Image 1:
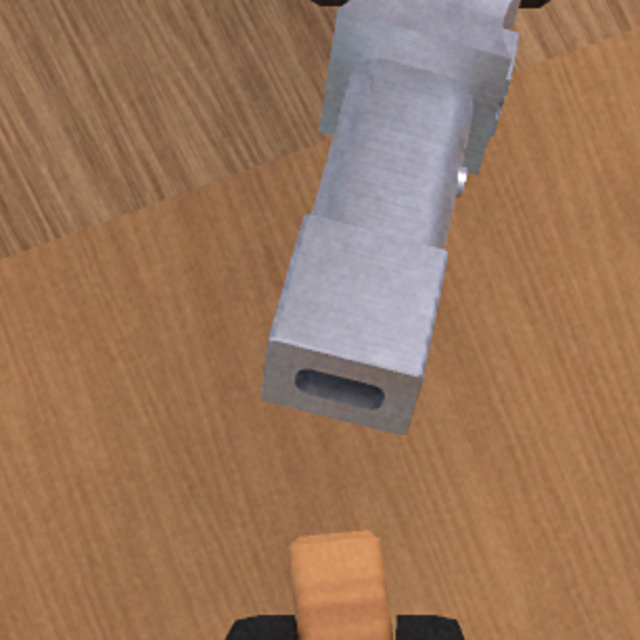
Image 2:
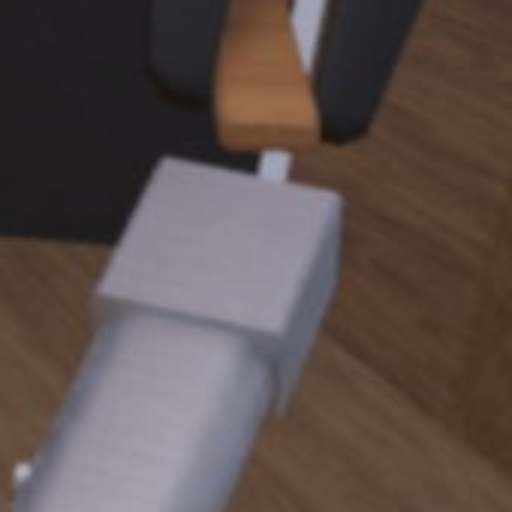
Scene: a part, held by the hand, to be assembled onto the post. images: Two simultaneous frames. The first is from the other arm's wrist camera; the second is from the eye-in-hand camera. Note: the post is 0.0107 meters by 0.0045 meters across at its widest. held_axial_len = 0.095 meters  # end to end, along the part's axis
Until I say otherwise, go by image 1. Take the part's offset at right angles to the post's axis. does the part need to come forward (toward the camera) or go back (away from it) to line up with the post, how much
forward, 3 mm
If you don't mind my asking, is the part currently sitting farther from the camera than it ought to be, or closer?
farther
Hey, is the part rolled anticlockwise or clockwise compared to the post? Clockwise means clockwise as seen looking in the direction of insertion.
Anticlockwise
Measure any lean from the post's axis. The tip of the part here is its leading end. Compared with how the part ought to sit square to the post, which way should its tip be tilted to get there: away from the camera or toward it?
Away from the camera
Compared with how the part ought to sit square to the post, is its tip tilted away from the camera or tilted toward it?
Toward it
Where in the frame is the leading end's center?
(339, 389)
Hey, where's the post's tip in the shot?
(332, 535)
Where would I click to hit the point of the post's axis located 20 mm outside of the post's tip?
(311, 371)
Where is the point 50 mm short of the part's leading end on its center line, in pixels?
(407, 112)
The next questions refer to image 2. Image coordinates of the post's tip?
(270, 135)
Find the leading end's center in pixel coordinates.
(249, 224)
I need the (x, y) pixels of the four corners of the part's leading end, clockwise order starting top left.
(160, 154), (343, 192), (334, 291), (161, 254)
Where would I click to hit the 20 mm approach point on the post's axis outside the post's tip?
(286, 208)
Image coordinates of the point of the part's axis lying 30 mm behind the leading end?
(153, 432)
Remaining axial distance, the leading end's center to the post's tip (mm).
18 mm
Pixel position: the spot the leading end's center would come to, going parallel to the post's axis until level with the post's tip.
(237, 155)
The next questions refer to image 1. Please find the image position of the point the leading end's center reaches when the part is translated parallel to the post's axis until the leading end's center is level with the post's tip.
(359, 537)
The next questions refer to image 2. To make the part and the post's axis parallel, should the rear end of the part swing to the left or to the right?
Right
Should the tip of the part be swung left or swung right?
It should be swung left.
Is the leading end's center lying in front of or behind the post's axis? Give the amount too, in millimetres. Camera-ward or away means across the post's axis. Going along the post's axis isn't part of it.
Behind, 1 mm
